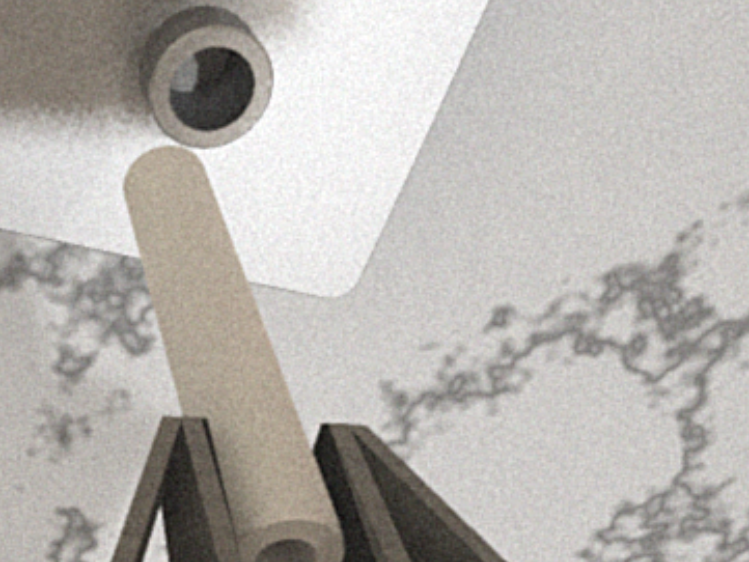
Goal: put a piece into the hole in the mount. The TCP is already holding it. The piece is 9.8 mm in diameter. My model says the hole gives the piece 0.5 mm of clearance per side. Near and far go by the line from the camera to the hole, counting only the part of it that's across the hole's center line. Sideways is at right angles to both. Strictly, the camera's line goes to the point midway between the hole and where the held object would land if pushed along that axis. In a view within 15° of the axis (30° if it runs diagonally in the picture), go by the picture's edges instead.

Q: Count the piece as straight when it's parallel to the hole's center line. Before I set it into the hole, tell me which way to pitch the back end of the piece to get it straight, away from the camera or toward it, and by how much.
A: Toward the camera by 7.6°
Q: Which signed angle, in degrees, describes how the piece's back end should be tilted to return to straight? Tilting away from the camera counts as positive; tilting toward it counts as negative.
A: -7.6°
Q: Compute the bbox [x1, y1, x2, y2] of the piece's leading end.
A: [122, 145, 206, 219]
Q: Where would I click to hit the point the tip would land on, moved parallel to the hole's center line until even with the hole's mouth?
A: (143, 130)
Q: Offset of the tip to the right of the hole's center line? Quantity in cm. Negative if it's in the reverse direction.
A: -0.98
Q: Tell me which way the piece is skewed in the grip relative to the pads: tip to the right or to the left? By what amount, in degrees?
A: 1.9 deg left
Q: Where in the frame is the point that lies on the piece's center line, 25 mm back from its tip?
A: (203, 303)
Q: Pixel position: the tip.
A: (164, 183)
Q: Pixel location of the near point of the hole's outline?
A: (194, 52)
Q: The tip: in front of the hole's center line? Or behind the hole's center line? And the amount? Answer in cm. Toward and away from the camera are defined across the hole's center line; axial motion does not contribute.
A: 0.03 cm behind
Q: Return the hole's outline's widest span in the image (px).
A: 91
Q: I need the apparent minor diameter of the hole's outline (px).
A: 79
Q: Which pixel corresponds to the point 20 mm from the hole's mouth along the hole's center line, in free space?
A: (243, 143)
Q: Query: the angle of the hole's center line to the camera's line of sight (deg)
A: 20.5
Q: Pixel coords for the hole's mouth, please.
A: (211, 89)
